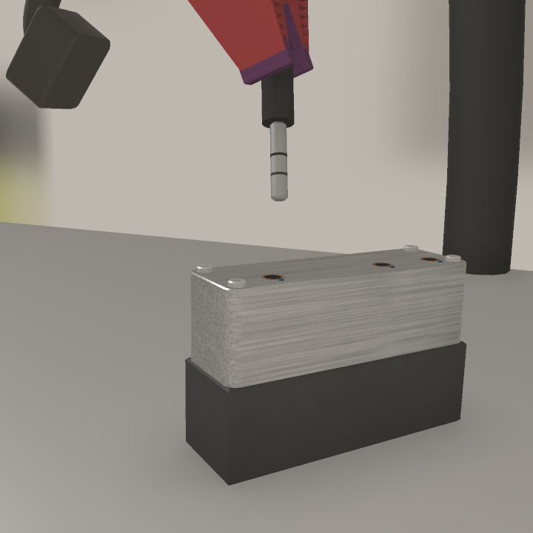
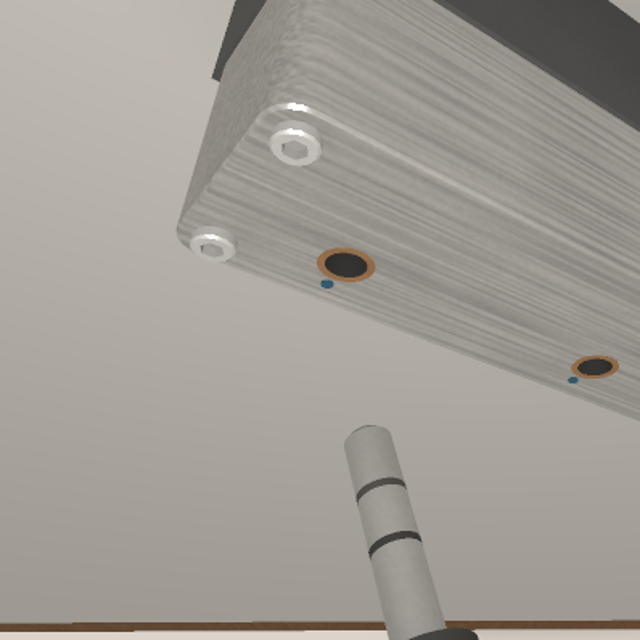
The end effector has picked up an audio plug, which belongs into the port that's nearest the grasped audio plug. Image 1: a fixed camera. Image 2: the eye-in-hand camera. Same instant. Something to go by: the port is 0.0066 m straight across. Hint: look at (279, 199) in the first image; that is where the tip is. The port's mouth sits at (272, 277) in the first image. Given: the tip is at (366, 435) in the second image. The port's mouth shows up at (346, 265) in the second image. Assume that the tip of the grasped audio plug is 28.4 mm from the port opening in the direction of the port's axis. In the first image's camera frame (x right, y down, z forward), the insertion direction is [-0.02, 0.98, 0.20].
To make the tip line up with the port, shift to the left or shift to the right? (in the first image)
left

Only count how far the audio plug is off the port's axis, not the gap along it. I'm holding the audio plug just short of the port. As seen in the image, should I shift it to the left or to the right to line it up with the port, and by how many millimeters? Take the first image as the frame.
To the left, 1.8 mm

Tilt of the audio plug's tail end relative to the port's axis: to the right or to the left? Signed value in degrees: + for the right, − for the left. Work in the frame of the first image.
-2

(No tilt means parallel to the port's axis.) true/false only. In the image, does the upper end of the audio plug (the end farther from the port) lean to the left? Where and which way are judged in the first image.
true

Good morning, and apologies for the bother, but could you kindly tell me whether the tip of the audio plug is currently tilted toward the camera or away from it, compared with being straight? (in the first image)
Toward

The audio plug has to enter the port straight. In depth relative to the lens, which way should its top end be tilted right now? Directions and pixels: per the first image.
Toward the lens

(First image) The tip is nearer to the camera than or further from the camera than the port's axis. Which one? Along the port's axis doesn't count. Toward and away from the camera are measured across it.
further

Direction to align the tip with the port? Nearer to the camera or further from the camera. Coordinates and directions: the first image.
nearer

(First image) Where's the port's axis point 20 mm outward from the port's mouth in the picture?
(274, 224)

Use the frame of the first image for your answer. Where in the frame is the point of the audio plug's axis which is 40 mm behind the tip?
(277, 98)

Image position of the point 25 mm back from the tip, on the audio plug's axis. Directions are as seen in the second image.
(412, 613)

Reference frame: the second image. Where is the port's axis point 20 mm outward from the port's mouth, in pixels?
(331, 380)

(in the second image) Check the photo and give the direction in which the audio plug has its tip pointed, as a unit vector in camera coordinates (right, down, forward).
[-0.32, -0.66, 0.68]

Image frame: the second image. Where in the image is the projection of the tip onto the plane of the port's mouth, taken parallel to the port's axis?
(383, 264)

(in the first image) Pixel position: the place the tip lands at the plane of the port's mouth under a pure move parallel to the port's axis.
(277, 274)
